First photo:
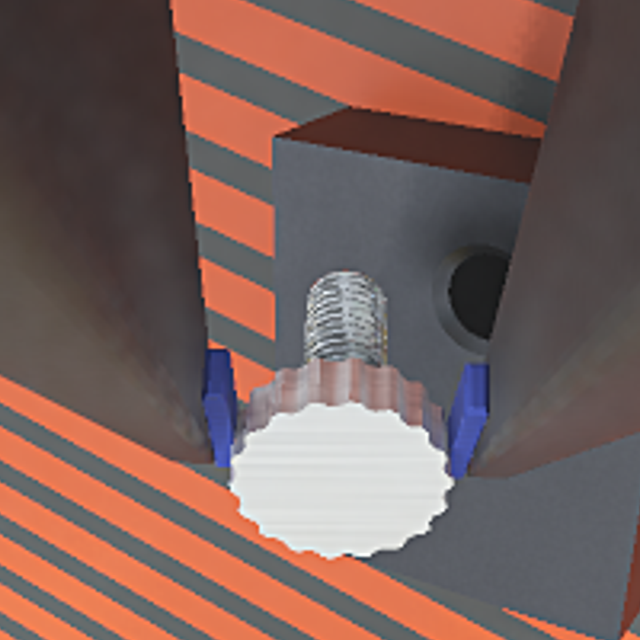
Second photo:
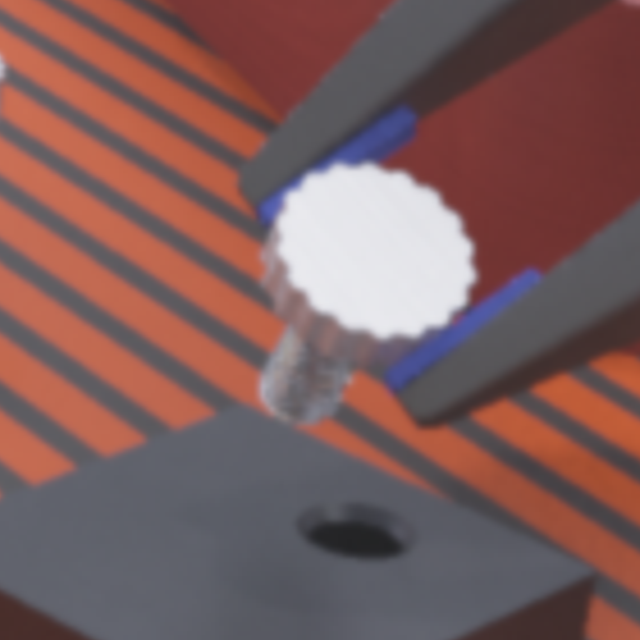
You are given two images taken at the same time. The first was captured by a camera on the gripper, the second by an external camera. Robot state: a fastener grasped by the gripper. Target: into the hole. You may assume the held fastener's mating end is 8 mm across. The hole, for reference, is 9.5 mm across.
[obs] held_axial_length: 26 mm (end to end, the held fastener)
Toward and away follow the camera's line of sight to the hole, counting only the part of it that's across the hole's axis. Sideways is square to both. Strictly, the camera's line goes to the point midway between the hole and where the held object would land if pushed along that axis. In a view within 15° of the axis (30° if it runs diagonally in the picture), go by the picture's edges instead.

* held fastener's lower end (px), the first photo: [346, 301]
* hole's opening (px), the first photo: [483, 301]
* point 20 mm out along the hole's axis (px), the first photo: [392, 370]
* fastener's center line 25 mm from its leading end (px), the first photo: [341, 478]
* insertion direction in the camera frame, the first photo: [0.47, -0.45, 0.75]
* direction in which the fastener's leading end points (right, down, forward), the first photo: [0.00, -0.74, 0.68]
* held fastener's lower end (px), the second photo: [296, 393]
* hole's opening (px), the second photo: [357, 530]
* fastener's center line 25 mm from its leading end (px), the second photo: [373, 254]
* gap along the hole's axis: 10.4 mm
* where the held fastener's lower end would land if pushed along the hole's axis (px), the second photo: [284, 487]
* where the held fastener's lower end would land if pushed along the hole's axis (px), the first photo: [395, 270]
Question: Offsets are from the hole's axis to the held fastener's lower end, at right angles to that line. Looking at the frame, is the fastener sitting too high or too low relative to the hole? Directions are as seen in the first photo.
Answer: Too high
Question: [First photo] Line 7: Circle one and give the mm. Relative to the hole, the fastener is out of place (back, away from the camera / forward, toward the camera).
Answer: Back, away from the camera, 7.0 mm
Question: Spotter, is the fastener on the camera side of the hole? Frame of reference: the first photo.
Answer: No
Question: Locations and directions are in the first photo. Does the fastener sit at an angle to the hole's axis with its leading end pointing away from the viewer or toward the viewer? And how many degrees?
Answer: away, 12°
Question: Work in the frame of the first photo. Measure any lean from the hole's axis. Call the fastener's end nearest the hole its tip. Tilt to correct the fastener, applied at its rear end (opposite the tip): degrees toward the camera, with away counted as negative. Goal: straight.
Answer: -12°
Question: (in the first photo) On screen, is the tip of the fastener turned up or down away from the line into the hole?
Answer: up
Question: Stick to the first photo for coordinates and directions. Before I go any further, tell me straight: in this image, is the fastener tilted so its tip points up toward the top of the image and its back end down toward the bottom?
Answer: Yes
